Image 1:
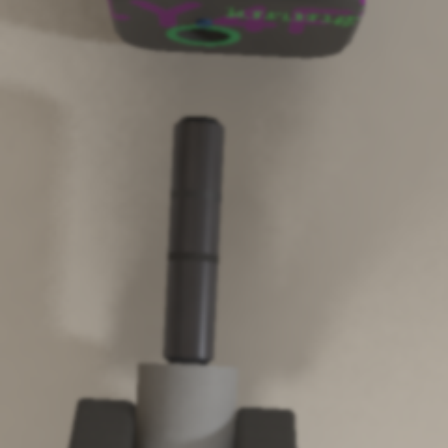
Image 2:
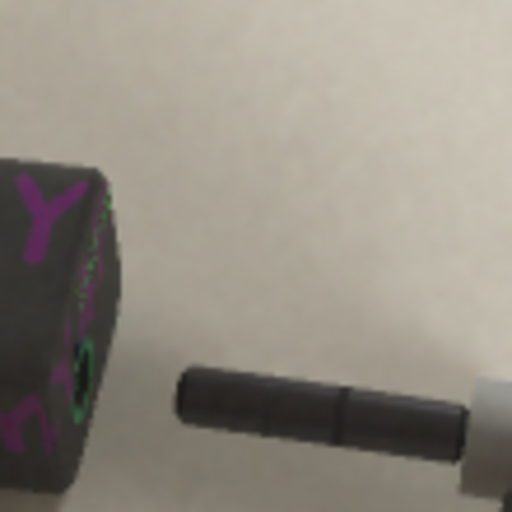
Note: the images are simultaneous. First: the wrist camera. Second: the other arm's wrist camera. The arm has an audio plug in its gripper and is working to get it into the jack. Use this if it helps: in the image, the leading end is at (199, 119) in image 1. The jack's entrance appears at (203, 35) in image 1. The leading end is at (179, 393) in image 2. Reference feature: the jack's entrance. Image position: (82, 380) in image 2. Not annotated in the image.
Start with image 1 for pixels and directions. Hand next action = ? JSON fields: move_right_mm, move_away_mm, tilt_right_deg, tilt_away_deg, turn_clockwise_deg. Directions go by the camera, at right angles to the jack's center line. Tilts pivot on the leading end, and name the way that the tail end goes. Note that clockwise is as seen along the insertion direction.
{"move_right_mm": 0.0, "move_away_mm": -0.1, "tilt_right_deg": 0, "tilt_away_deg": 0, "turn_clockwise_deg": 0}
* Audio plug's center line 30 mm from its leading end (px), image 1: (187, 365)
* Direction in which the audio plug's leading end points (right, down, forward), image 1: [0.05, -1.00, -0.02]
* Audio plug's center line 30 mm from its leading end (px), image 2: (468, 435)
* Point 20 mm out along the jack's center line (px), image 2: (273, 406)
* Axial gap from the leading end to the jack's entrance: 10 mm
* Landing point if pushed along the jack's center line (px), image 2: (82, 381)
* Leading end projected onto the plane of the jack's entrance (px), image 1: (203, 35)
